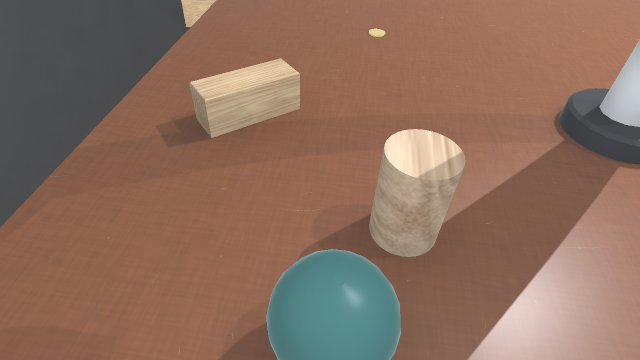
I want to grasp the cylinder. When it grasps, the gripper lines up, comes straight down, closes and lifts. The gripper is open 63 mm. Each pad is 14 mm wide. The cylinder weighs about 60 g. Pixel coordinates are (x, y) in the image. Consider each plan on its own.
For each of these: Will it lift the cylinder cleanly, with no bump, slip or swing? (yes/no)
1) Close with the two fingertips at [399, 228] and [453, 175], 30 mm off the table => yes
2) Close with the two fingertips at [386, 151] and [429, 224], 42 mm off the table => yes
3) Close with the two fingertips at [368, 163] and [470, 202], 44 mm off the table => yes
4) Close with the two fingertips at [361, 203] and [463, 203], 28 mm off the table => yes
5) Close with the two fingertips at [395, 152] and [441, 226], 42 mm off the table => yes
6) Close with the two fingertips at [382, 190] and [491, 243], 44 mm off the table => no
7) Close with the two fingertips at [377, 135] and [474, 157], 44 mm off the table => no
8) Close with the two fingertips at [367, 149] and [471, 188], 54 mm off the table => yes
